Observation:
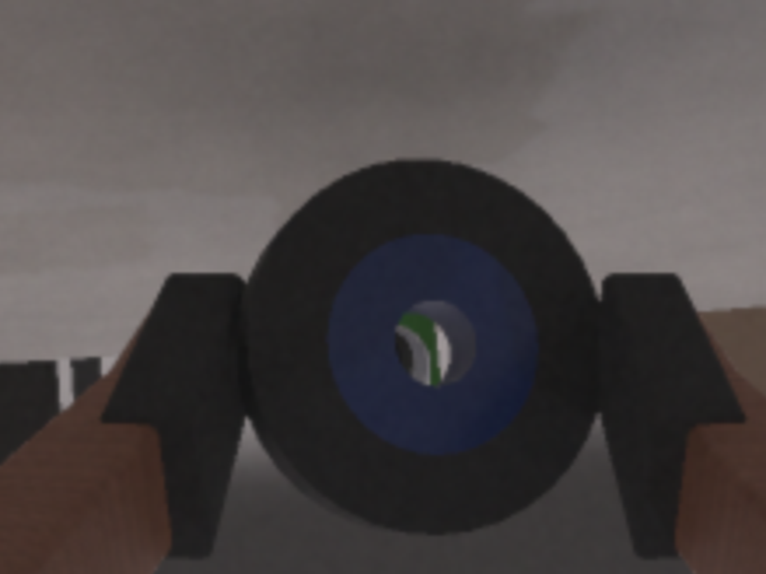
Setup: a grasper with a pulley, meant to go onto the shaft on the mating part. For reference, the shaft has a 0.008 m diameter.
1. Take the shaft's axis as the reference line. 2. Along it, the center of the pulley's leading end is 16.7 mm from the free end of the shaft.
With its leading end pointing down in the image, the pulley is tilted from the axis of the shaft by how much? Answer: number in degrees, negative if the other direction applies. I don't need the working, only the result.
3

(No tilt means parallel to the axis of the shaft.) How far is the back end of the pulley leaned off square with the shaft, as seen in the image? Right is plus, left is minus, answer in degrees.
19°

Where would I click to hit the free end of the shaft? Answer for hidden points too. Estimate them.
(383, 357)

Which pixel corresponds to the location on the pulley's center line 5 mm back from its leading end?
(424, 347)

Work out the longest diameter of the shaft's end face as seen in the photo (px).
38 px

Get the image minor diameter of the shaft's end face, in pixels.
38 px

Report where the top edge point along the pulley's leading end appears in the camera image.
(408, 179)

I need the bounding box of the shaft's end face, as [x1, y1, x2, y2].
[364, 339, 402, 376]

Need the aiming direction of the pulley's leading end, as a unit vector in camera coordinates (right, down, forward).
[-0.32, 0.21, 0.92]

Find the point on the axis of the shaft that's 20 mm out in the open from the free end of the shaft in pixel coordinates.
(378, 345)

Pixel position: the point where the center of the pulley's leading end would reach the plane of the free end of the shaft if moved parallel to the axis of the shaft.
(412, 362)

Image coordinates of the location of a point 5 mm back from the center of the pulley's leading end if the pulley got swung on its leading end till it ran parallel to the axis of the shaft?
(410, 349)
